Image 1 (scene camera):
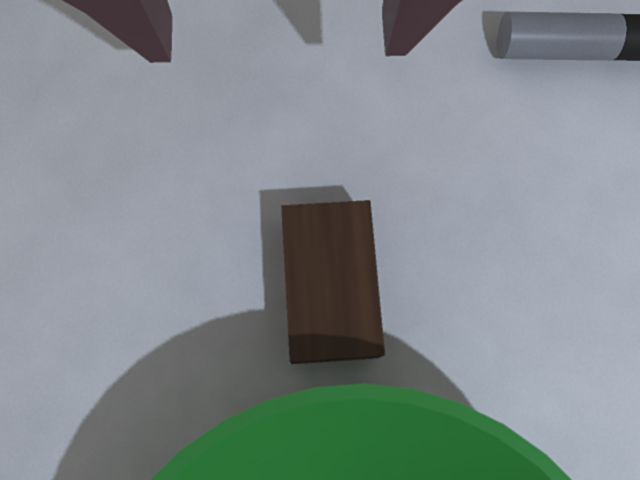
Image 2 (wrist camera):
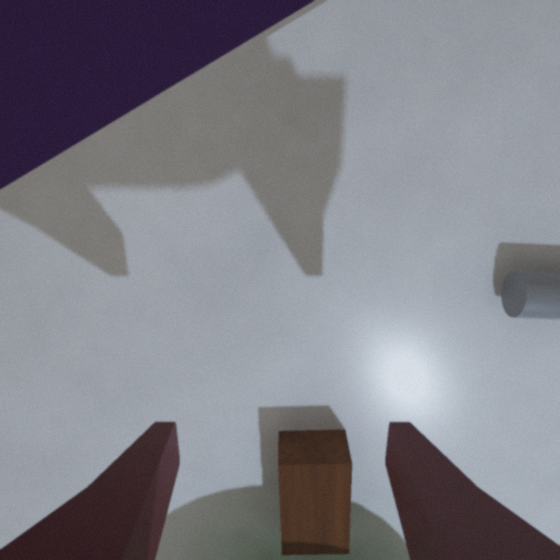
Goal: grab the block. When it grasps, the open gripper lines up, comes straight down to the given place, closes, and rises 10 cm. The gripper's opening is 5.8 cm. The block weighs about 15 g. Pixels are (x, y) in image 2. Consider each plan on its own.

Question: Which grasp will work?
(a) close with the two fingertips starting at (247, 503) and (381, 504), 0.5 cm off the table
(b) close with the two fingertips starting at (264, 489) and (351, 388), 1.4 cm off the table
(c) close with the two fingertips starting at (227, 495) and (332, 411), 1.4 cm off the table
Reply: (a)

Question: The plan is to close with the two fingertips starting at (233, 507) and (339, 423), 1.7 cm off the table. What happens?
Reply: It slips out as the fingers close.

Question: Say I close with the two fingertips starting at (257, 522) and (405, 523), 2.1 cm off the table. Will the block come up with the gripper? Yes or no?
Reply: No
